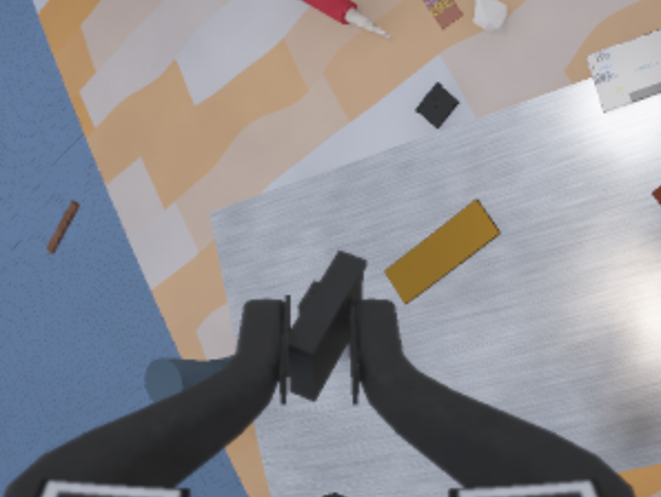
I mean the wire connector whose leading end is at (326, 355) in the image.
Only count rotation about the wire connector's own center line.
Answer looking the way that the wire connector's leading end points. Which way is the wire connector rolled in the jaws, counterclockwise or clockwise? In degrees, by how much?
Clockwise, 26°
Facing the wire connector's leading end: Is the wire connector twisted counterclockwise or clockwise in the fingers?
Counterclockwise
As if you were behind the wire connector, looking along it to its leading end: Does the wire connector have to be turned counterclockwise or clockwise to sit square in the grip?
Counterclockwise
